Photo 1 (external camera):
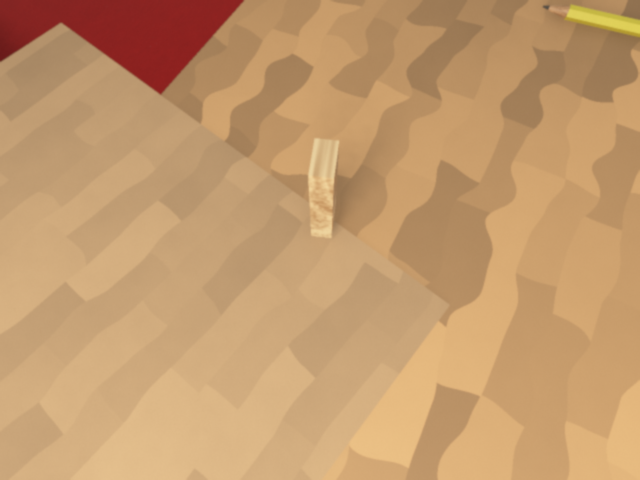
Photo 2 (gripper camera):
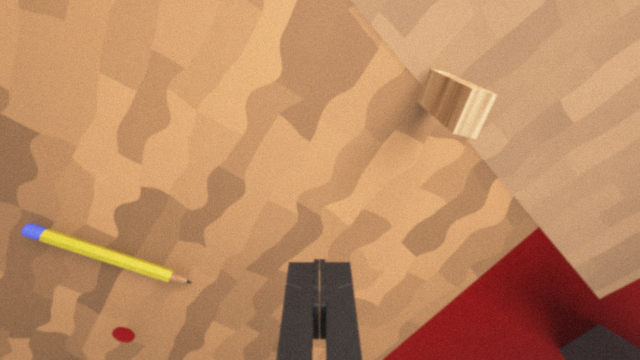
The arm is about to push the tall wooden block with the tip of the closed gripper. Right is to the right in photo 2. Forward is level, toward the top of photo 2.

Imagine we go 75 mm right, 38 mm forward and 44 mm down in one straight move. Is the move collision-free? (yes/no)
yes
